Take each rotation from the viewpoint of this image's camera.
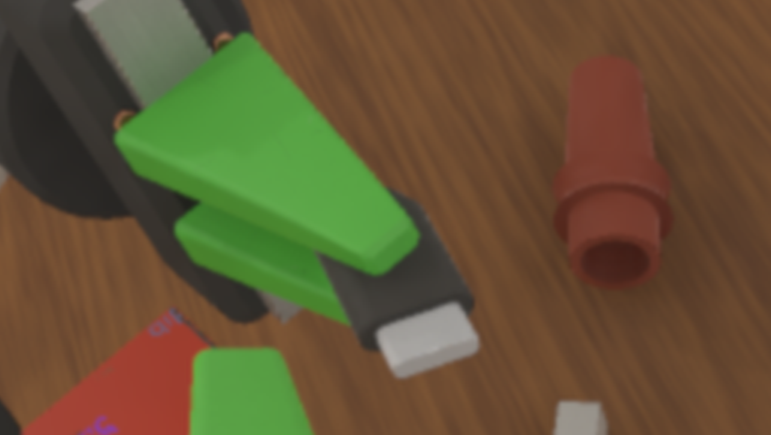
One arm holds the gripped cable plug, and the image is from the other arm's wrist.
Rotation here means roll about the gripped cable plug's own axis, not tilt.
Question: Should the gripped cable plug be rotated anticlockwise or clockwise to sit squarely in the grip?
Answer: anticlockwise
